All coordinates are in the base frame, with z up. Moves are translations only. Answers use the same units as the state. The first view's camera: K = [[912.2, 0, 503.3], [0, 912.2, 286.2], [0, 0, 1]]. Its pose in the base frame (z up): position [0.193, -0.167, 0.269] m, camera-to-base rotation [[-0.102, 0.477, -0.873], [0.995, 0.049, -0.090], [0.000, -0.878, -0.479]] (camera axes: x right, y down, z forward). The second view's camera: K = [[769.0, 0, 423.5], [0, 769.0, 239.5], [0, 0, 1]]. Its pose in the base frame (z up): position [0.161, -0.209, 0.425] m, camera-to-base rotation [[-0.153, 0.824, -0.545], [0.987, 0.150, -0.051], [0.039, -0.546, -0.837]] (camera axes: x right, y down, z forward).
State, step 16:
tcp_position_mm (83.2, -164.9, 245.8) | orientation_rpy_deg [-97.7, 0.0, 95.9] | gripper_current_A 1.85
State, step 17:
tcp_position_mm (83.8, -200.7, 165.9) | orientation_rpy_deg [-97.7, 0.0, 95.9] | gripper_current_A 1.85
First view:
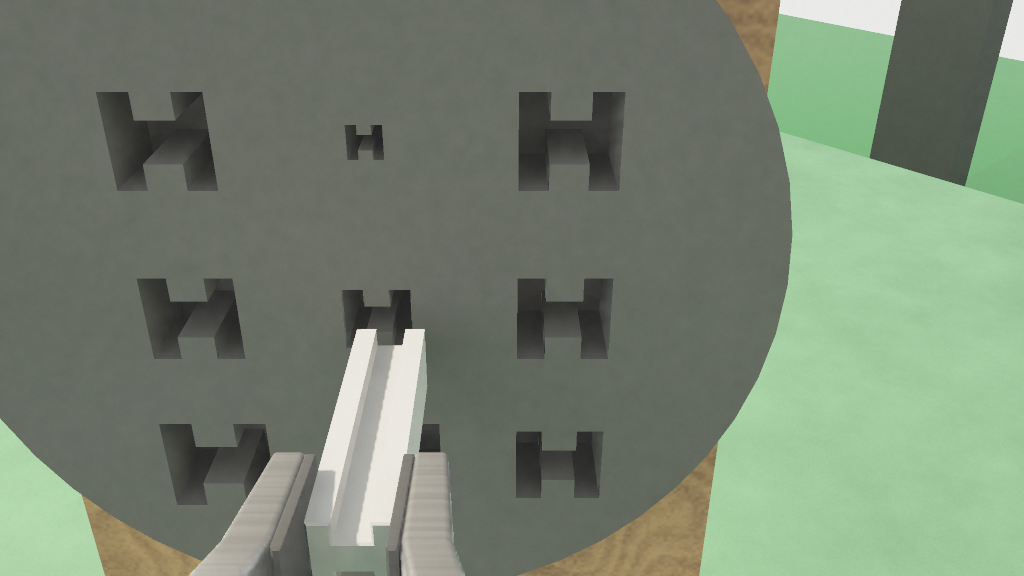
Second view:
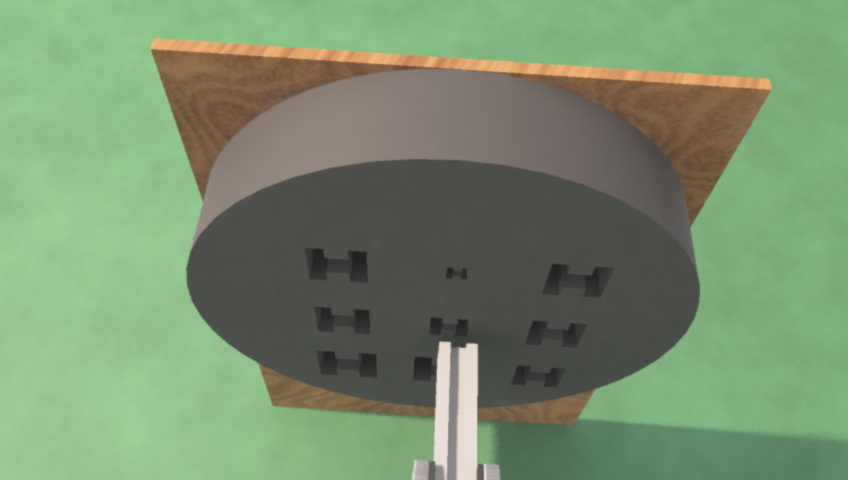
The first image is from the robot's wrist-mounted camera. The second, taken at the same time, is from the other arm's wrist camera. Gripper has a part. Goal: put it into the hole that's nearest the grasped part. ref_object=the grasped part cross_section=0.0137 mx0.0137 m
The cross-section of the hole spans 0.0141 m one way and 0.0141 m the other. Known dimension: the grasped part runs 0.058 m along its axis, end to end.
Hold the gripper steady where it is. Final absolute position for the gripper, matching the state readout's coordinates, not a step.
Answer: (83.8, -200.7, 165.9)
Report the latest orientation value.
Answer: [-97.7, 0.0, 95.9]
